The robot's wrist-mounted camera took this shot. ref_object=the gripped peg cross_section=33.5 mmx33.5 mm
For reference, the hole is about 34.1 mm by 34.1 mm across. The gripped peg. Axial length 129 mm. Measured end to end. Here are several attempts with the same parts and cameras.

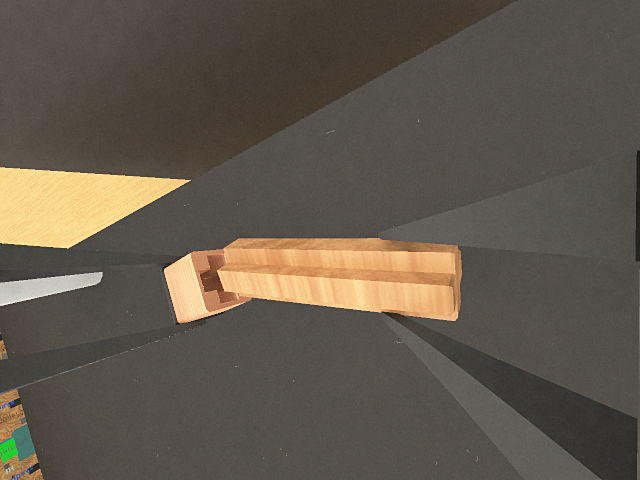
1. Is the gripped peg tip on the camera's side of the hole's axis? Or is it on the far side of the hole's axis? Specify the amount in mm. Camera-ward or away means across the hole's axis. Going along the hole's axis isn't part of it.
Camera's side, 8.0 mm
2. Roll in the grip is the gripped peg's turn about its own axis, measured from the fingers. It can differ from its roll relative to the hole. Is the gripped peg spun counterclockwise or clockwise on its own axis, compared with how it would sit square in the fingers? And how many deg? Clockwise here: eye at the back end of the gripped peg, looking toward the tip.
Counterclockwise, 22°

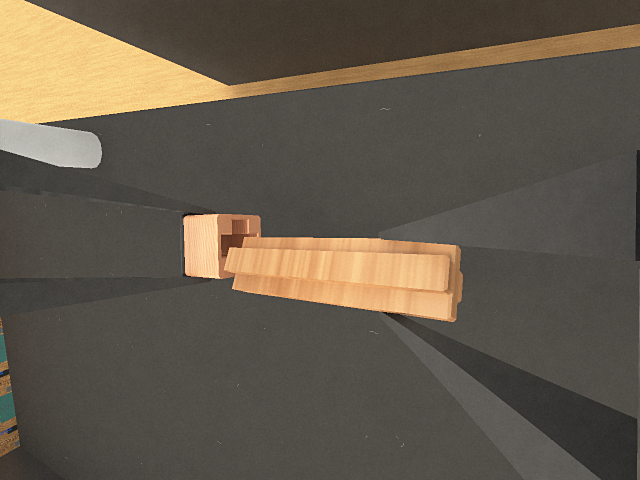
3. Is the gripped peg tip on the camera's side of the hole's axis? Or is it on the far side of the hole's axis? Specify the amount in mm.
Camera's side, 4.3 mm
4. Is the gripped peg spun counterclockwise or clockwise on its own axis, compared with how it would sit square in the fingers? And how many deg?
Clockwise, 19°
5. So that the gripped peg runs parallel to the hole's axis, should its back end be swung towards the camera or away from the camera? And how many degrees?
Away, 4°

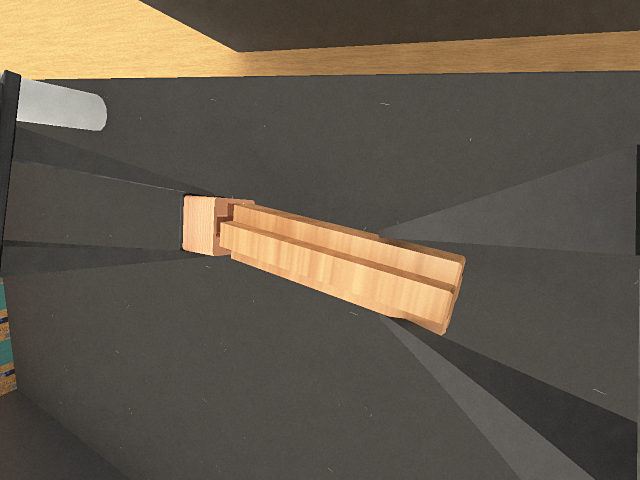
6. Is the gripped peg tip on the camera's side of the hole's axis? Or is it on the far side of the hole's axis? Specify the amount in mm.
Camera's side, 26.7 mm
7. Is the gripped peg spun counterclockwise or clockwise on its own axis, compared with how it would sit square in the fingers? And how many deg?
Counterclockwise, 7°
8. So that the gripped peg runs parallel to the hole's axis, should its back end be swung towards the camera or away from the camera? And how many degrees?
Towards, 1°

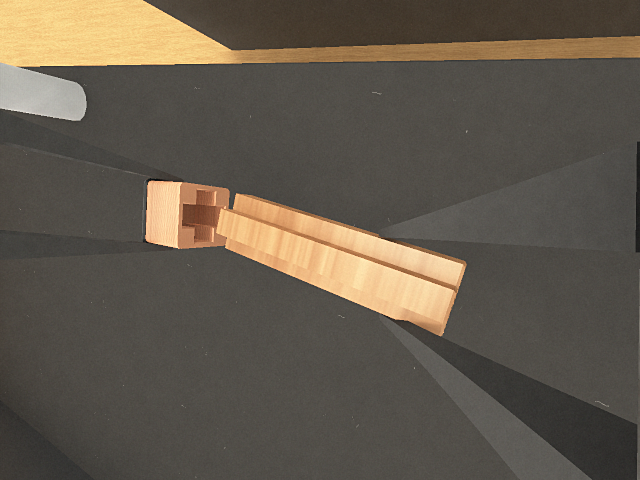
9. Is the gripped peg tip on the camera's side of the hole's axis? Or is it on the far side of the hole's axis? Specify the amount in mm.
Camera's side, 2.6 mm
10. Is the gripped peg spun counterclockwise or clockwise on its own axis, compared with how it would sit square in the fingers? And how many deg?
0°
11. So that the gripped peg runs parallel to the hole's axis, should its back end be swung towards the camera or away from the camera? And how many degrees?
Towards, 2°
